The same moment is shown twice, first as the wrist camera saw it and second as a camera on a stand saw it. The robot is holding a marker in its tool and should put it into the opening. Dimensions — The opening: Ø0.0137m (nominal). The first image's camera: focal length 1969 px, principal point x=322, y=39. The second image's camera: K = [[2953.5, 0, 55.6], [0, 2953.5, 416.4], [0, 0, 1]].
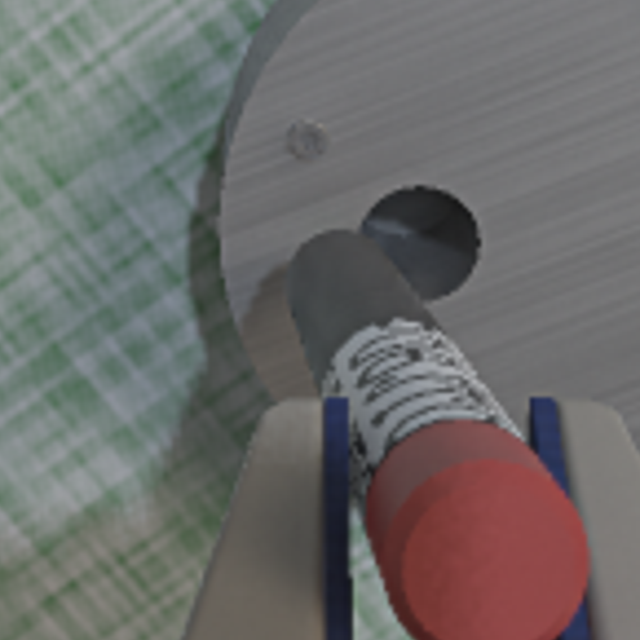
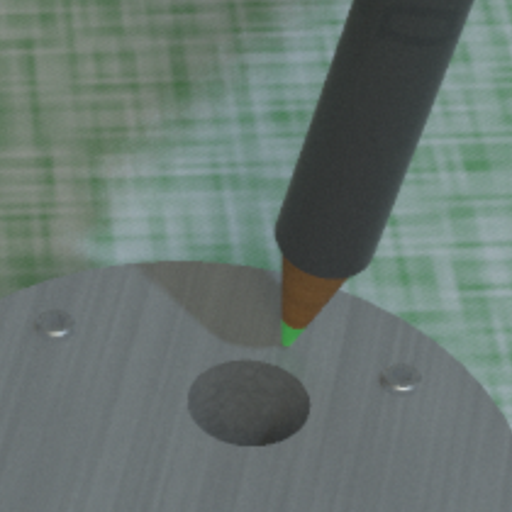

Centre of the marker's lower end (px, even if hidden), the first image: x=326, y=257
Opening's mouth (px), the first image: x=418, y=245
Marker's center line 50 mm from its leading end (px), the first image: x=370, y=343
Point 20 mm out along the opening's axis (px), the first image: x=434, y=313
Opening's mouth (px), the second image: x=248, y=402
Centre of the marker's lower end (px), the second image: x=286, y=342
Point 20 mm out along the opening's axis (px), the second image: x=259, y=268
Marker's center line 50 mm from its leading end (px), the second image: x=398, y=40
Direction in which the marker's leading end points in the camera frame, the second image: [-0.16, 0.58, 0.80]
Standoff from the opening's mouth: 0.5 mm
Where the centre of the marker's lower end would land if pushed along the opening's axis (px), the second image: x=286, y=345
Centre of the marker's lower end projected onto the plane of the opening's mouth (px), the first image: x=325, y=256

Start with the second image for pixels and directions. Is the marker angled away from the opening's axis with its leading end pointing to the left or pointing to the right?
Left

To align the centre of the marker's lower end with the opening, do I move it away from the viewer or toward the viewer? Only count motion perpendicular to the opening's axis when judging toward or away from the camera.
Toward

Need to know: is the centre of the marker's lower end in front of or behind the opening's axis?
Behind

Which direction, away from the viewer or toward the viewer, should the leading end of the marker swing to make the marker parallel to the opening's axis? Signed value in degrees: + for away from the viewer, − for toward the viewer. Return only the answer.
-8

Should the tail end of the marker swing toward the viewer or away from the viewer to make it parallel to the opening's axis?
Away

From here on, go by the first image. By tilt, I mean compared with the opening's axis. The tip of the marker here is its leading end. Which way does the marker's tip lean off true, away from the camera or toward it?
Away

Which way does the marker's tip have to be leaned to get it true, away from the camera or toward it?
Toward

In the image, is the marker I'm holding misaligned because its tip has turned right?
No
